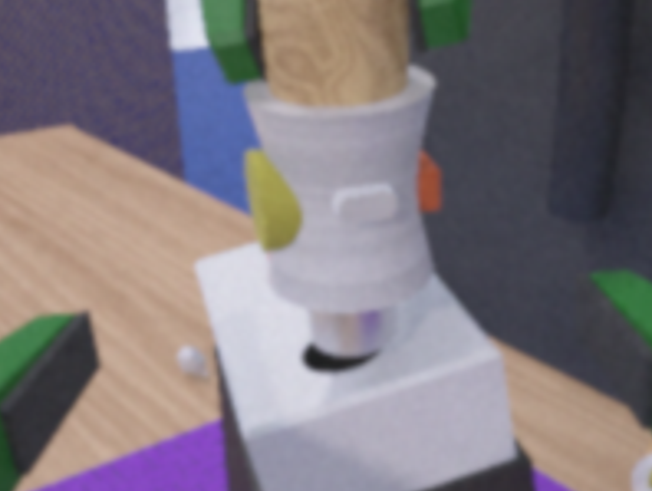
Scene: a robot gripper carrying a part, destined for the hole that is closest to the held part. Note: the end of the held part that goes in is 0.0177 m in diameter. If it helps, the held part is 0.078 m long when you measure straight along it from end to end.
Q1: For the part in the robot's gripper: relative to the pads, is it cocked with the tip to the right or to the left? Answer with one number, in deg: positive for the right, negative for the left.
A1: -9
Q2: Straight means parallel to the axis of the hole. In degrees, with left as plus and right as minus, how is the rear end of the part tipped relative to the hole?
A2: -9°
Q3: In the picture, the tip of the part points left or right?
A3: left
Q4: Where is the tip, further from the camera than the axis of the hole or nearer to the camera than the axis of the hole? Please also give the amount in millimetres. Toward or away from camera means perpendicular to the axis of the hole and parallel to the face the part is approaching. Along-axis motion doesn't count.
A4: Nearer, 7 mm
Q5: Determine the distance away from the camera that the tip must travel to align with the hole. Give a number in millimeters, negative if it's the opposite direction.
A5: 7
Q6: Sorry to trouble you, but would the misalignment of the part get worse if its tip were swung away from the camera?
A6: Yes
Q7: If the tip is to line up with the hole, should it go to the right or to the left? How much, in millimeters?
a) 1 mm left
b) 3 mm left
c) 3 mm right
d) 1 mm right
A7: b
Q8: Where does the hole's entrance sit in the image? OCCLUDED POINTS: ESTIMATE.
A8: (341, 349)
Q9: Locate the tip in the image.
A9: (353, 333)
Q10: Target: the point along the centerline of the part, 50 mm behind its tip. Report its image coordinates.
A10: (338, 77)
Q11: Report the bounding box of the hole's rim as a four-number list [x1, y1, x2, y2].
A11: [300, 326, 383, 374]
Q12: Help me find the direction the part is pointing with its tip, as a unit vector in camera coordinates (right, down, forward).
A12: [0.03, 0.80, 0.59]
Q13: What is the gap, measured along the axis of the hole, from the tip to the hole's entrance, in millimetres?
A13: 7 mm
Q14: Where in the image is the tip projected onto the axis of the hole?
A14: (334, 321)
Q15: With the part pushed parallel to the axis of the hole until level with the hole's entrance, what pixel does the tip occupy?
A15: (360, 361)
